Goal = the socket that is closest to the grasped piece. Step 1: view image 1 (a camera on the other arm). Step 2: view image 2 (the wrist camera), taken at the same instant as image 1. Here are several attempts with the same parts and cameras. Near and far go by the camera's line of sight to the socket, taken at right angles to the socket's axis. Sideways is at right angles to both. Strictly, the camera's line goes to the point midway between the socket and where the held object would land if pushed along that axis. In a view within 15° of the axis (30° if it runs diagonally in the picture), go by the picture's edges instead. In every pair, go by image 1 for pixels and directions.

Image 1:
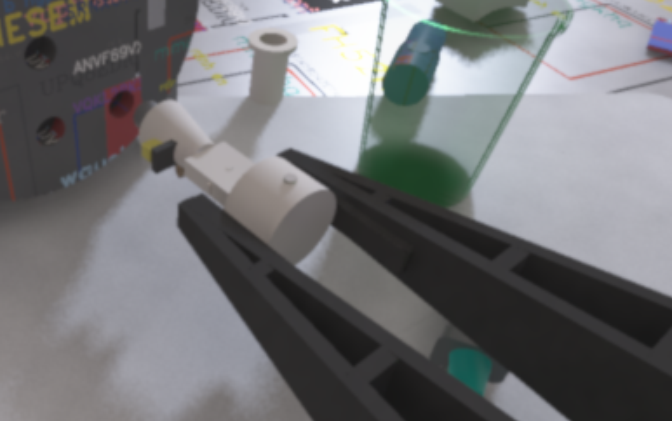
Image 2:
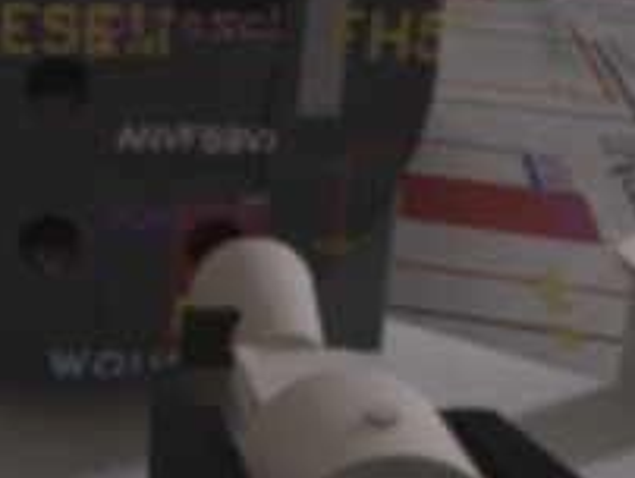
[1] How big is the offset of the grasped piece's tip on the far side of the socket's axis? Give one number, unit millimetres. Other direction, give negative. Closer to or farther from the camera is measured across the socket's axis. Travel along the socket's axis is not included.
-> -2.0

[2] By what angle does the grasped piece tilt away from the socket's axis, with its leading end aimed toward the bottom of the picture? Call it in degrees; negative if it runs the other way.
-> 0
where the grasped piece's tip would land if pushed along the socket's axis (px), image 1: (121, 95)
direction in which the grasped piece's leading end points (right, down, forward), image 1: [-0.62, -0.54, 0.56]

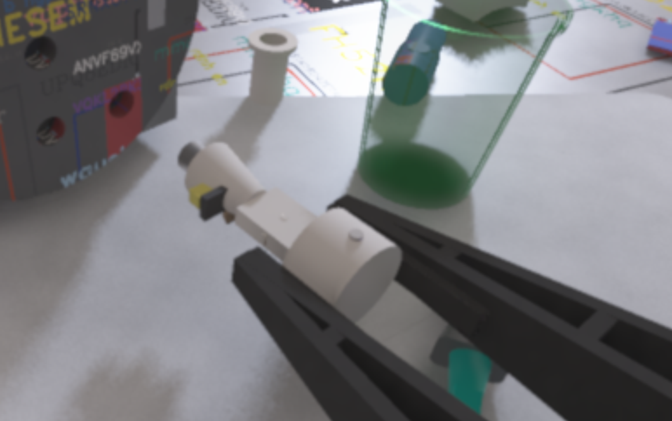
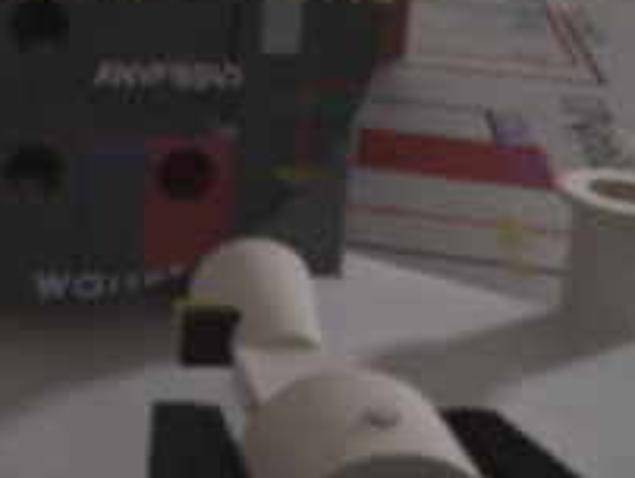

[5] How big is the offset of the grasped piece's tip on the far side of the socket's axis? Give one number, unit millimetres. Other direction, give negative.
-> +0.1

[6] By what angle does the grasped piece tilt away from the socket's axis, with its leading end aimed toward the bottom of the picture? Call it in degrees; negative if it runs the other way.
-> 0
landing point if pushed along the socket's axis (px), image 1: (122, 103)
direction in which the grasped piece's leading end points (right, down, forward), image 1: [-0.62, -0.54, 0.56]

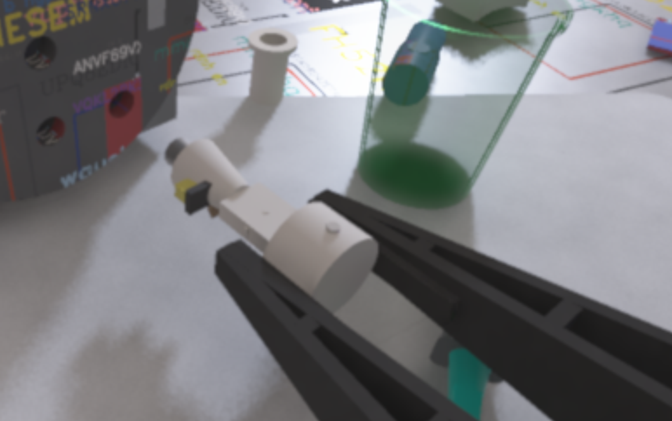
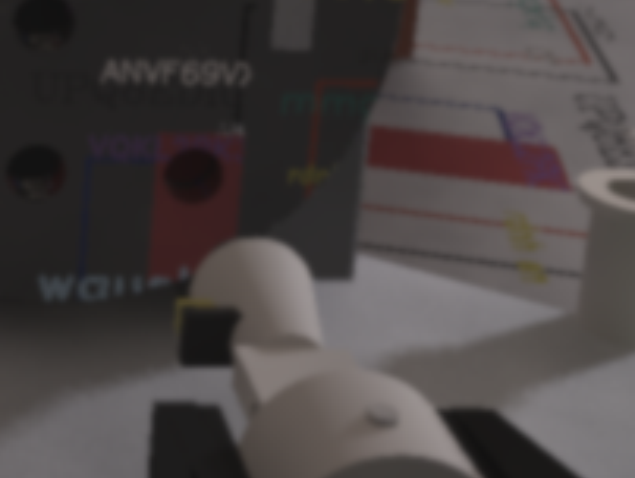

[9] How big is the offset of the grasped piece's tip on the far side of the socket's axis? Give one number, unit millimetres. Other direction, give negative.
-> +1.8

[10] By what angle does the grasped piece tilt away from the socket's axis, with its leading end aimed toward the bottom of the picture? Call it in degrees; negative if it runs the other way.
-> 0
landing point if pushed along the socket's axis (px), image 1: (123, 110)
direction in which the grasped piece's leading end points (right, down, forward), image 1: [-0.62, -0.54, 0.56]

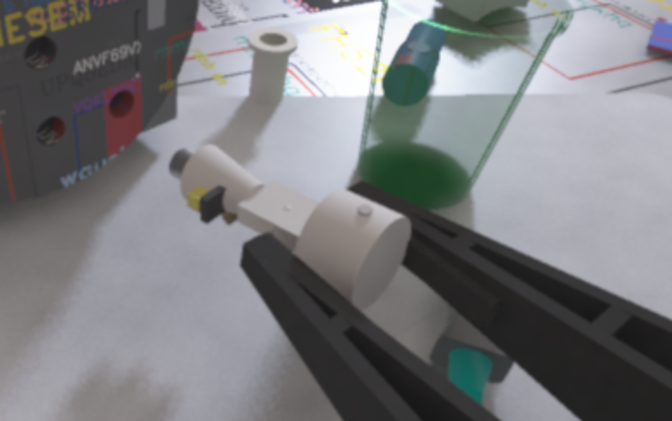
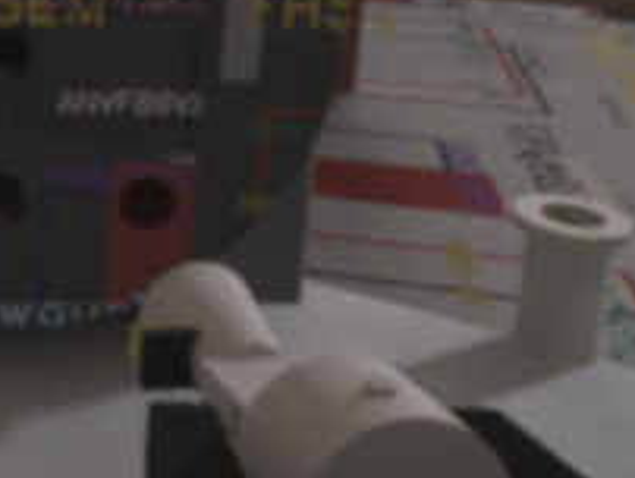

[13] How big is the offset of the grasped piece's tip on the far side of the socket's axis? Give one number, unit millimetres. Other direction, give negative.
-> -1.6

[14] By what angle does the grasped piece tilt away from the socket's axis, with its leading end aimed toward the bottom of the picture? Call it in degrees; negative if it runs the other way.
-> +9
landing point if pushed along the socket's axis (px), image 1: (112, 109)
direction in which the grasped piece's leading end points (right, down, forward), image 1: [-0.71, -0.42, 0.56]
